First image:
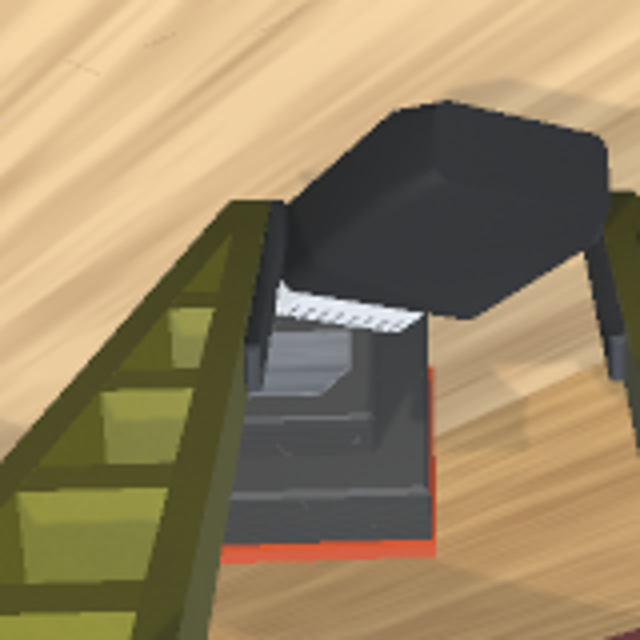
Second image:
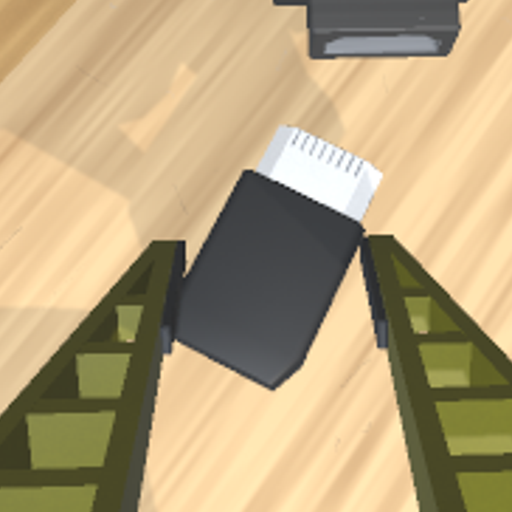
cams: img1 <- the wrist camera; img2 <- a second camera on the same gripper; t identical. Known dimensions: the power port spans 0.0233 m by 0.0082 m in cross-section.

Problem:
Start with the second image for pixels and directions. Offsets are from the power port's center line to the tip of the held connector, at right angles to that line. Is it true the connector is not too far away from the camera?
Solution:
Yes

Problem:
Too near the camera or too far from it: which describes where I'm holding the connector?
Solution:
Too near the camera.

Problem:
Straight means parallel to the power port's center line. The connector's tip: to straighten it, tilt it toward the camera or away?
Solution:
Toward, by 7°.

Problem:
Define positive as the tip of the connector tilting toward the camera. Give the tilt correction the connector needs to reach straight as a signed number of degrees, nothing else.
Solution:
7

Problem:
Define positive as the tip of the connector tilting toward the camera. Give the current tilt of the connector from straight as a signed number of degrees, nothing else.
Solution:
-7

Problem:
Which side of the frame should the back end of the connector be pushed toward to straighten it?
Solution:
Right

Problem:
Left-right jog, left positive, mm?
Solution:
-11.6 mm

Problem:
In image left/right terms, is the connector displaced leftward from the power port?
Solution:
Yes

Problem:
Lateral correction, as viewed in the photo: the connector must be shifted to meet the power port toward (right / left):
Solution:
Right
